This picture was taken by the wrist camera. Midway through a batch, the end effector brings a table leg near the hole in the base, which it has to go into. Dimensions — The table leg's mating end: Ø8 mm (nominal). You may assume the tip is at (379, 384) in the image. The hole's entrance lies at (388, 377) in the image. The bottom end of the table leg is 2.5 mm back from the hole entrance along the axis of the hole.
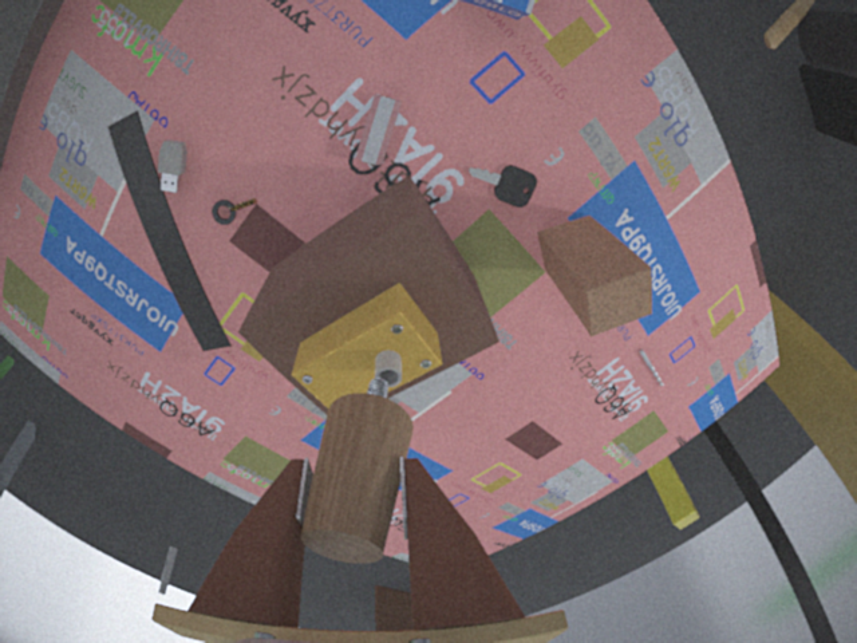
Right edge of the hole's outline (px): (398, 377)
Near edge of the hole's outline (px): (388, 369)
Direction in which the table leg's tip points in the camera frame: [0.08, -0.55, 0.83]
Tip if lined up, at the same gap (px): (388, 381)
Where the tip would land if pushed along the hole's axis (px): (379, 380)
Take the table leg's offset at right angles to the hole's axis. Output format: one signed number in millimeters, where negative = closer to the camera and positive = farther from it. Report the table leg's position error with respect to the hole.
1.8
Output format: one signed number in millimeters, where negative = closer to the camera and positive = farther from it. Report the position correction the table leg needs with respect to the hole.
-1.8
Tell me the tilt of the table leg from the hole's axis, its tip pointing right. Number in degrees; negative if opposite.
+9
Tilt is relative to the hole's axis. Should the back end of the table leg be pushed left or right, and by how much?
Right, 9°
